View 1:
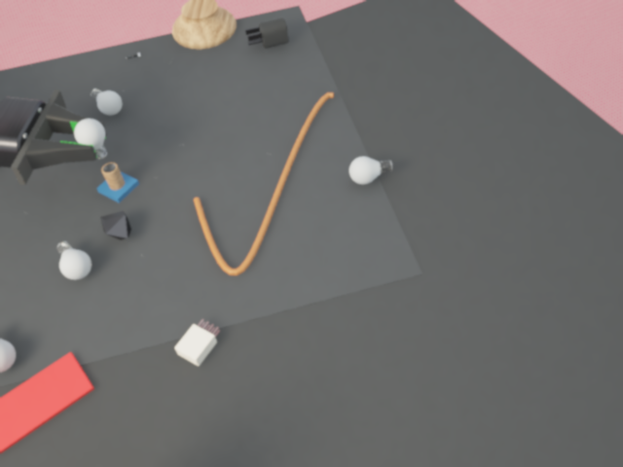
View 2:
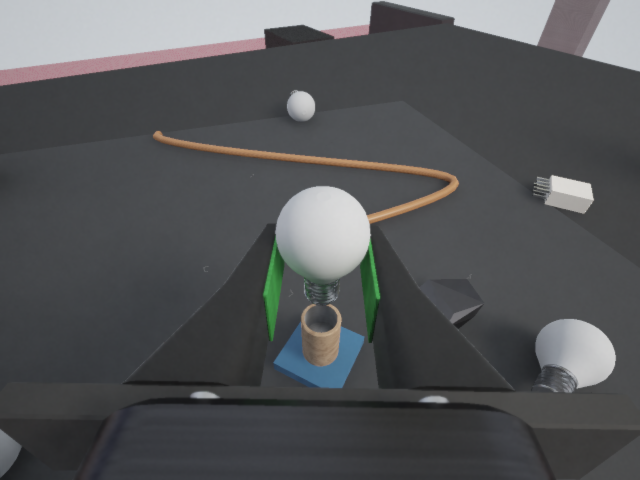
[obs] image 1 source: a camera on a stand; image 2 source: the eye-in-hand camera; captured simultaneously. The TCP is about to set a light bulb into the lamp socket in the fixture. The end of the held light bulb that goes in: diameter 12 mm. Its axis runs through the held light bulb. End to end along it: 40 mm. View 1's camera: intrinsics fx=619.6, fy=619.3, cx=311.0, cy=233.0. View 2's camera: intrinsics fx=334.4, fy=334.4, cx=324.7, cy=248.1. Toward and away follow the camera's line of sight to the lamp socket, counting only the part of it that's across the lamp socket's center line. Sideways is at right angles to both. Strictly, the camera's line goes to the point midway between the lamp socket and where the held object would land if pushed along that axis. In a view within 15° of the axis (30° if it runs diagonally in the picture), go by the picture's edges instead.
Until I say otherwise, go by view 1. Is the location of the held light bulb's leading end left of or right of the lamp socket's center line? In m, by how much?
Left, 0.0015 m
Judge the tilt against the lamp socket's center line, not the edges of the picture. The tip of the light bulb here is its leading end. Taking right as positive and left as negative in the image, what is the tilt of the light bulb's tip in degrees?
2°
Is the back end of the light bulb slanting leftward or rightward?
It slants leftward.
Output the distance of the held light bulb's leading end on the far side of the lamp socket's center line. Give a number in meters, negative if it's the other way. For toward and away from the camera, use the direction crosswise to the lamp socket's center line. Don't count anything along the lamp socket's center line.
0.0010
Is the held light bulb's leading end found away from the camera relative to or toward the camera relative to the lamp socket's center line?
Away
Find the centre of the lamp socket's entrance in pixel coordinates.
[109, 168]
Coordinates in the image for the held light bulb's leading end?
[101, 154]
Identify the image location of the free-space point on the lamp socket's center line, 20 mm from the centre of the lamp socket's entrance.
[102, 153]
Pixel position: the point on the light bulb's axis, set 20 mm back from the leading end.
[93, 139]
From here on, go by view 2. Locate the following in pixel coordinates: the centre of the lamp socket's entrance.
[321, 318]
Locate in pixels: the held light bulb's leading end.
[321, 292]
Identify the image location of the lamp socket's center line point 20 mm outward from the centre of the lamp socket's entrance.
[321, 284]
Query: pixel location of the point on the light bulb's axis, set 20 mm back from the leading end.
[322, 251]
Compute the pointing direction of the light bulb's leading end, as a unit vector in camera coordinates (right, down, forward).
[-0.02, 0.69, 0.72]
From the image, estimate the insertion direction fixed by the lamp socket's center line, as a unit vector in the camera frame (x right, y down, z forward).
[-0.02, 0.72, 0.70]
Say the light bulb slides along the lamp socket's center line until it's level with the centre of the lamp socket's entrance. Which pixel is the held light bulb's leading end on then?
[321, 322]
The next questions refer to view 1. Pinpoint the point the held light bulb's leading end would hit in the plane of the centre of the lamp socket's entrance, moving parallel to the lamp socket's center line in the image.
[107, 168]
